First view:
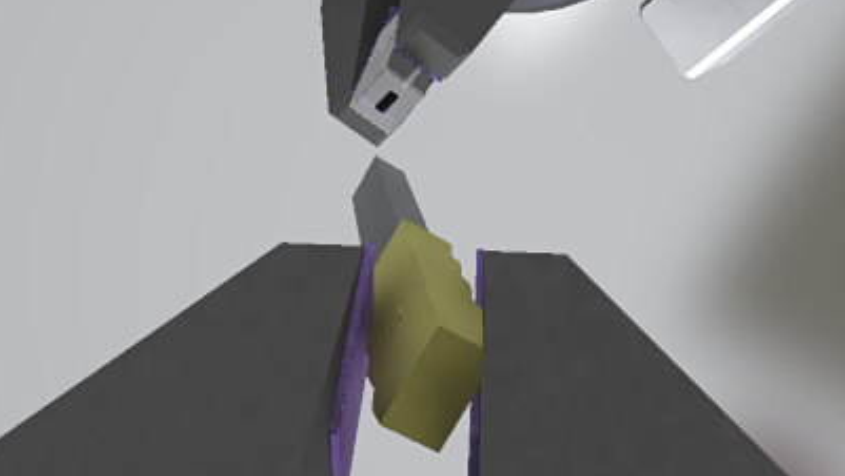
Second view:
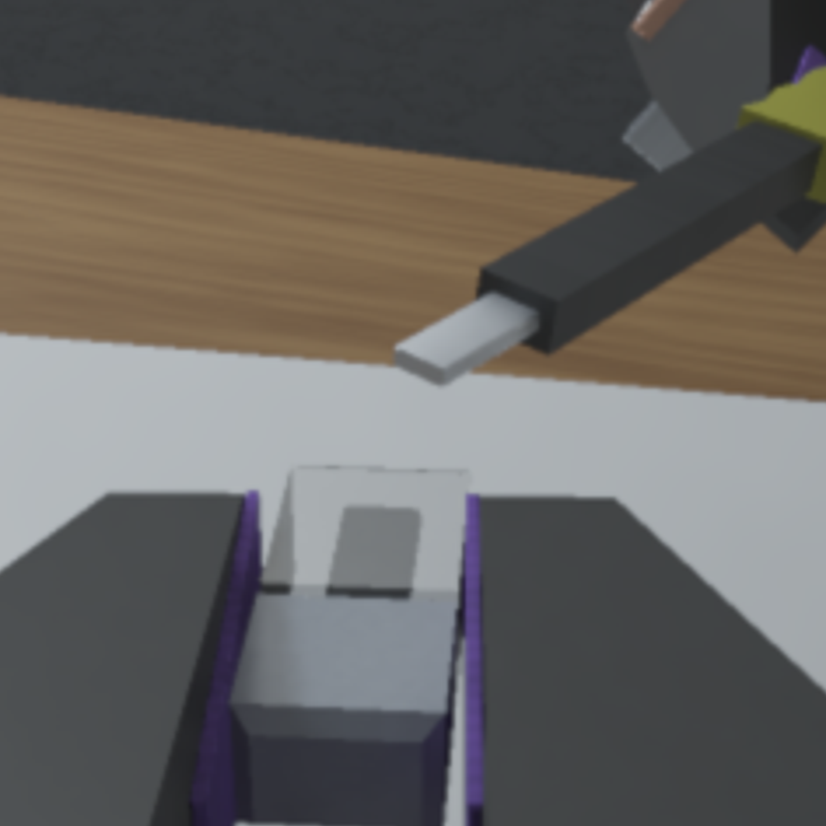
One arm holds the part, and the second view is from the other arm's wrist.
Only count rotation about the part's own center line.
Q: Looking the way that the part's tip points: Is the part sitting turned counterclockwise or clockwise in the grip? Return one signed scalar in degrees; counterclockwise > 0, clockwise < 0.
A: -29
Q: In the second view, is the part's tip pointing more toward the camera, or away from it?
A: toward
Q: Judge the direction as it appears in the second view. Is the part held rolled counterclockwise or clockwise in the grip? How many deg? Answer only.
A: 29° counterclockwise
